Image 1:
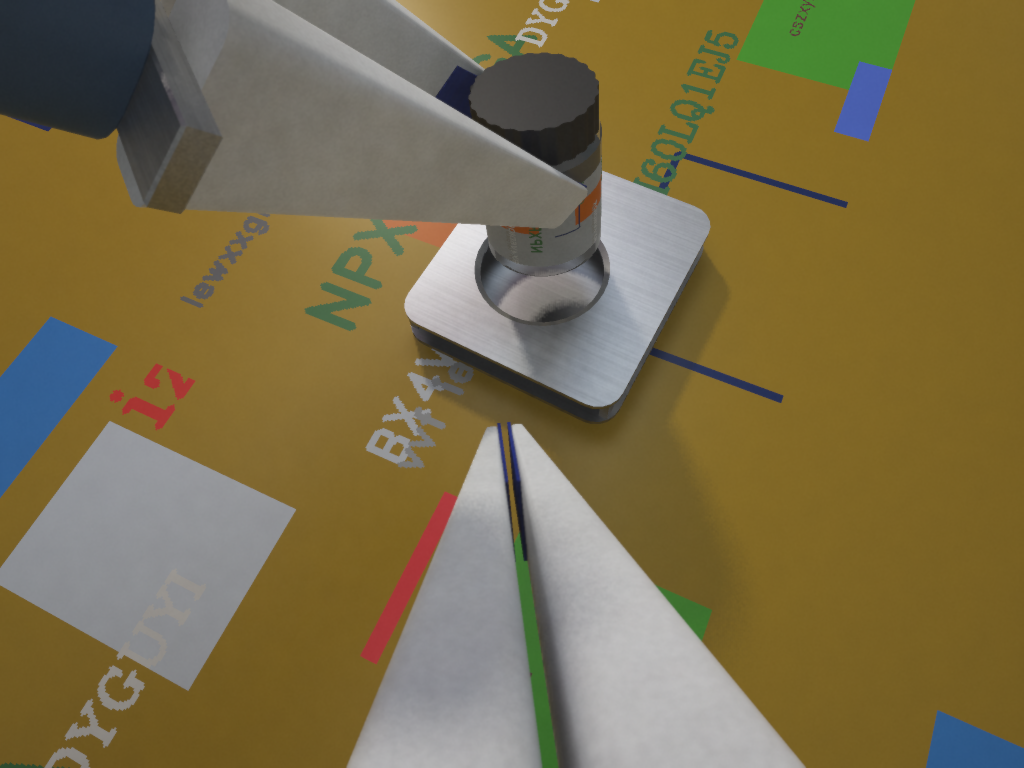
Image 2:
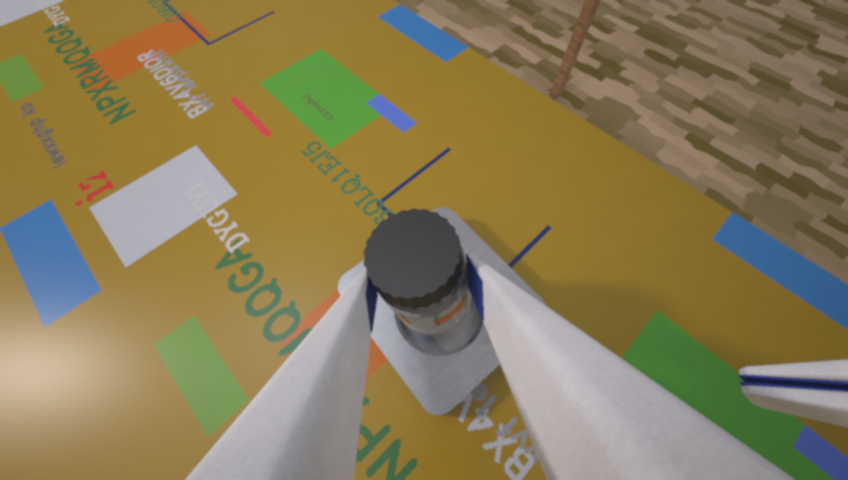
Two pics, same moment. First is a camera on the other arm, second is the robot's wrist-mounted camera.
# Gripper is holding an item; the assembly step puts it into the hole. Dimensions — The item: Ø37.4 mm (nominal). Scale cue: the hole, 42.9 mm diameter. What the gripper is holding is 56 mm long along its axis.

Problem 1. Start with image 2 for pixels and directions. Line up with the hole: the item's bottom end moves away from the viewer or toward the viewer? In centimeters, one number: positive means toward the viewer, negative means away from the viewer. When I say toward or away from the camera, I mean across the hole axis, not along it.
0.20
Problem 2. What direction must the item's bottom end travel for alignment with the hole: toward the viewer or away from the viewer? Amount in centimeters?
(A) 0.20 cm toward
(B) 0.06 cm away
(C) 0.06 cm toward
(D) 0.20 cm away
A
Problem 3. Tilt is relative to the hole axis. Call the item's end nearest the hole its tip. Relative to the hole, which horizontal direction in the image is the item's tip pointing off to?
Right
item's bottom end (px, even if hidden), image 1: (544, 239)
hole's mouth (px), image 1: (542, 267)
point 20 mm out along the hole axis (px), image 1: (541, 231)
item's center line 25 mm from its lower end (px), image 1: (540, 179)
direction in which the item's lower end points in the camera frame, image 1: [0.09, 0.56, 0.82]
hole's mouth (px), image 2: (439, 309)
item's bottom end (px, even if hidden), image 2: (433, 298)
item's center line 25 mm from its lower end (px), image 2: (425, 280)
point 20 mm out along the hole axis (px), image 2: (440, 297)
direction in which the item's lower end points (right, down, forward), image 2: [0.17, 0.45, 0.87]
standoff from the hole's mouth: 1.08 cm
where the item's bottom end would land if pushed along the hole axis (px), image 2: (433, 304)
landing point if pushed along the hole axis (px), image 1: (544, 258)
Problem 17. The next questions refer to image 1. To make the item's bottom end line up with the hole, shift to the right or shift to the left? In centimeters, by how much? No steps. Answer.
0.10 cm left
